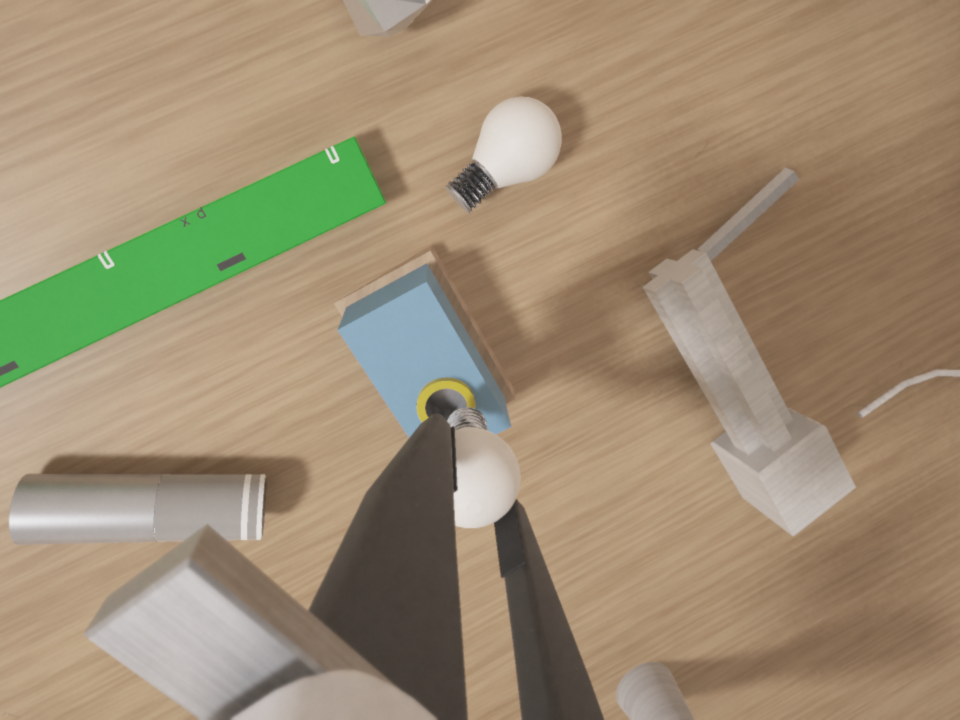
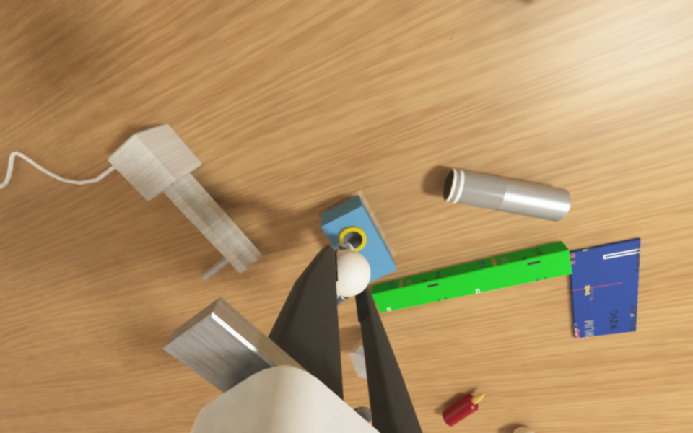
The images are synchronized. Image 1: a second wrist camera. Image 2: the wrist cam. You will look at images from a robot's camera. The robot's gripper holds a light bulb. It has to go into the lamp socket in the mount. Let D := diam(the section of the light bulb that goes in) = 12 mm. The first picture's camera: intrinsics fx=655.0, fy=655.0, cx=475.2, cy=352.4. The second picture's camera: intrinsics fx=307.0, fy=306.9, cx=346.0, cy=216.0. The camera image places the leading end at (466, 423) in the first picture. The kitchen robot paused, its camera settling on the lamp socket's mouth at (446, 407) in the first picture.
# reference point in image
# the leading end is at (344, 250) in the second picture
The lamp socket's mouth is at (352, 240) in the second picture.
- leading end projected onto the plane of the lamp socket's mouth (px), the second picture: (344, 241)
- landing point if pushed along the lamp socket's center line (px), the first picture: (464, 404)
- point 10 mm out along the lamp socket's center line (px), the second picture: (353, 247)
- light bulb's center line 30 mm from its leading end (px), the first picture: (471, 484)
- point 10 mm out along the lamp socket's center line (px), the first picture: (446, 422)
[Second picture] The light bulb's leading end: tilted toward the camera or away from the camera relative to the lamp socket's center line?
away
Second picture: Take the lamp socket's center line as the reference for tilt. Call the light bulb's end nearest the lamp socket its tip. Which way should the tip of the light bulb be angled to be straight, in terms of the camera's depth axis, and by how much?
Toward the camera, 2°
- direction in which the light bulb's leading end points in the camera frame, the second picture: [-0.05, -0.35, 0.94]
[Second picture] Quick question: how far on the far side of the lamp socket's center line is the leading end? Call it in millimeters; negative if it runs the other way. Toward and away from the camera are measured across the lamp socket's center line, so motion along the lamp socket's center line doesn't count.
0
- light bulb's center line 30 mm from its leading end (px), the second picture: (347, 275)
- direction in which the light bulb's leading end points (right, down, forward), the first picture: [-0.06, -0.41, 0.91]
